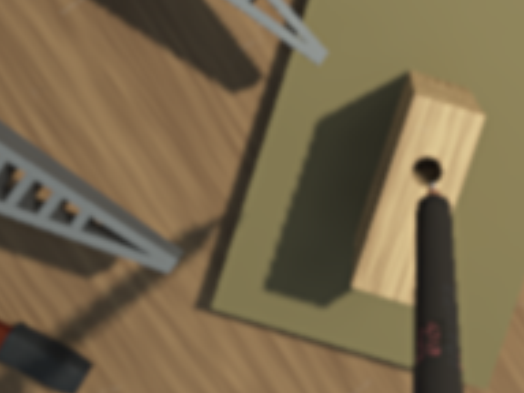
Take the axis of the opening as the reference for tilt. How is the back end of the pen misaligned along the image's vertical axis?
Tilted down

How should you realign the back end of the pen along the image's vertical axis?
Tilt it up

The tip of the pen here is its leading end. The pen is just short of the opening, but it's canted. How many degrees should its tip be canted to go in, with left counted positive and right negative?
+2°

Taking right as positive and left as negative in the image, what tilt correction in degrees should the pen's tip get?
-2°

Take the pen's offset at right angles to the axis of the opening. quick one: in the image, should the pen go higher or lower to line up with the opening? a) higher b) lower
b
